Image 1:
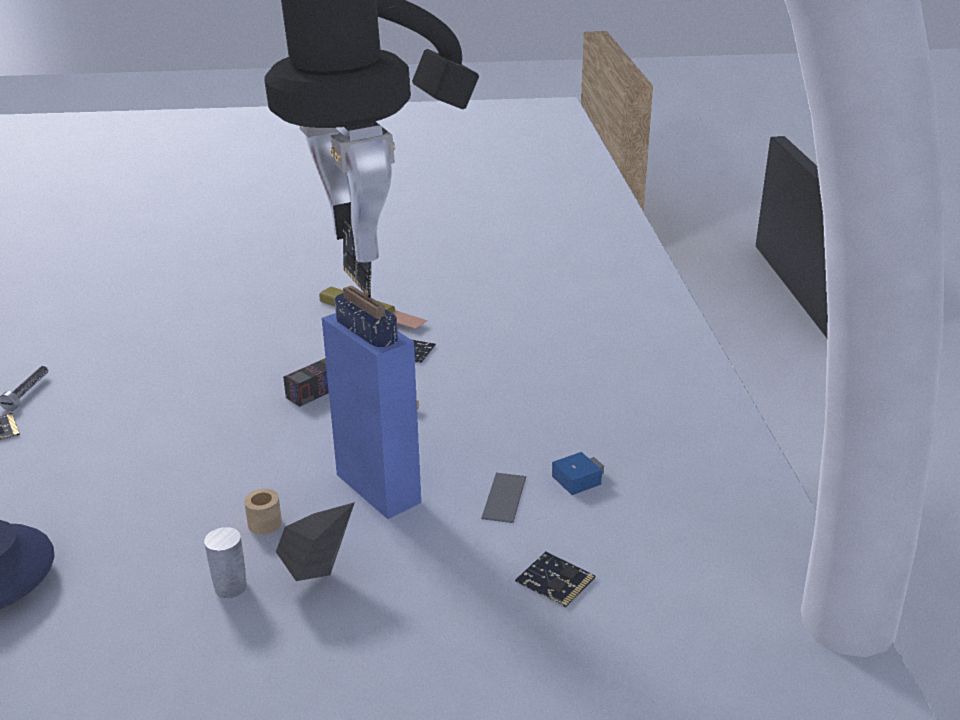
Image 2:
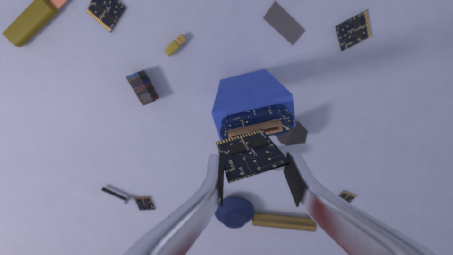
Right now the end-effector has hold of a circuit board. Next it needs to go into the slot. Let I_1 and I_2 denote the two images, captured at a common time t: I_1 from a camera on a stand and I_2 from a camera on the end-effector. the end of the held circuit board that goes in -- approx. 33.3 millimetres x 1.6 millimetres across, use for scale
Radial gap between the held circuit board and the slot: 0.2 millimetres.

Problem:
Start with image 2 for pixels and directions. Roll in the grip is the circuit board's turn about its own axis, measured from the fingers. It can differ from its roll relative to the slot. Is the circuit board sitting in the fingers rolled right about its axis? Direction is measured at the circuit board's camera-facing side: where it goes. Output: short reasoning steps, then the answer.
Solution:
Across its leading end, its midline runs from (215, 142) to (261, 129)
Square in the fingers, that would run from (215, 139) to (261, 133)
So it's rolled about 10° left
So: No
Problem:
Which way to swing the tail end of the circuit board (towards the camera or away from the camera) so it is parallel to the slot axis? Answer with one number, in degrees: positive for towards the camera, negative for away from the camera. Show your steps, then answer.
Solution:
Leading end at (239, 136)
30 mm back along its center line: (254, 162)
If it were straight, that would be at (241, 163)
The difference has a component of 2.0 px away from the camera
At about 1.5 px/mm, that's 2.0 / 1.5 = 1.3 mm
Its tail end leans asin(1.3 / 30) = 2° that way, so its leading end points towards the camera
So: 2
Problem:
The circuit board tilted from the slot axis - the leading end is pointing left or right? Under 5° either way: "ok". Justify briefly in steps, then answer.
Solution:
Leading end at (239, 136)
30 mm back along its center line: (254, 162)
If it were straight, that would be at (241, 163)
The difference has a component of 12.9 px right
At about 1.86 px/mm, that's 12.9 / 1.86 = 6.9 mm
Its tail end leans asin(6.9 / 30) = 13° that way, so its leading end points left
So: Left
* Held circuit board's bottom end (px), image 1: (356, 283)
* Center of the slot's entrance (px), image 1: (363, 296)
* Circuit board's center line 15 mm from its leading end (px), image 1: (356, 264)
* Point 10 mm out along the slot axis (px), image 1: (362, 282)
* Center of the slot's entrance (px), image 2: (255, 132)
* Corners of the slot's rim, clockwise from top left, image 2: (231, 136), (278, 126), (279, 129), (232, 138)
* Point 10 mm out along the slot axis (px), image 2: (256, 140)
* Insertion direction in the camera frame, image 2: [0.01, -0.44, 0.90]
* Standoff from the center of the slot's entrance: 4.5 mm
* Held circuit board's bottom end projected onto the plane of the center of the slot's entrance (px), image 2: (238, 133)
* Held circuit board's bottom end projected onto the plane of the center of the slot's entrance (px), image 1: (357, 289)
